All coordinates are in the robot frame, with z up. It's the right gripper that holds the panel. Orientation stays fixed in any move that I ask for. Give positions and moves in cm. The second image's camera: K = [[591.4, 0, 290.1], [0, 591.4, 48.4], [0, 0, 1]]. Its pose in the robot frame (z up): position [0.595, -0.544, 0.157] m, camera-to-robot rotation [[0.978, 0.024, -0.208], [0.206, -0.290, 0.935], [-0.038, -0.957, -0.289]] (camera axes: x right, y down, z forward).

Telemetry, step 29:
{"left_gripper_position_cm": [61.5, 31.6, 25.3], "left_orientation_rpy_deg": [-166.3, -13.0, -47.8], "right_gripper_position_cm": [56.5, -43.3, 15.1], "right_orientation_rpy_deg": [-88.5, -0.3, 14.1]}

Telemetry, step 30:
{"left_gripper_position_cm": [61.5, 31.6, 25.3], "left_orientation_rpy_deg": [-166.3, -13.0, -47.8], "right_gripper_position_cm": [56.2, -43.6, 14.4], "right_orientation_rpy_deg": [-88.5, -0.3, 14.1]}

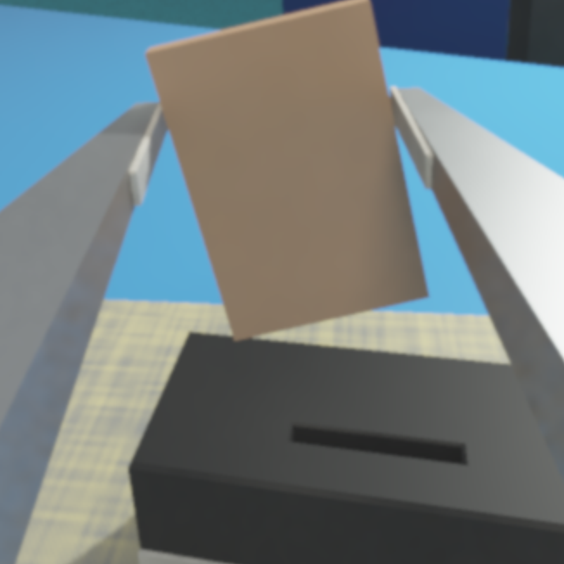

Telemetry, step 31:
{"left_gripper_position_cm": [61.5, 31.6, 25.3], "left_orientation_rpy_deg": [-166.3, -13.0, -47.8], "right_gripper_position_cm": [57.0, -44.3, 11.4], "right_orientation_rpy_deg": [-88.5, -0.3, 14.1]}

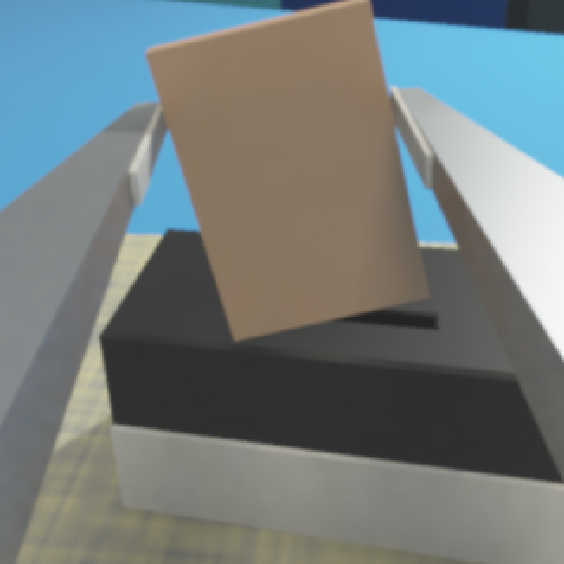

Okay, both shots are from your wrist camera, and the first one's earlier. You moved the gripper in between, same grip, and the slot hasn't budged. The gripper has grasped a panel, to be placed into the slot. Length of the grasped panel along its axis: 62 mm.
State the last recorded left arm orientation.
[-166.3, -13.0, -47.8]
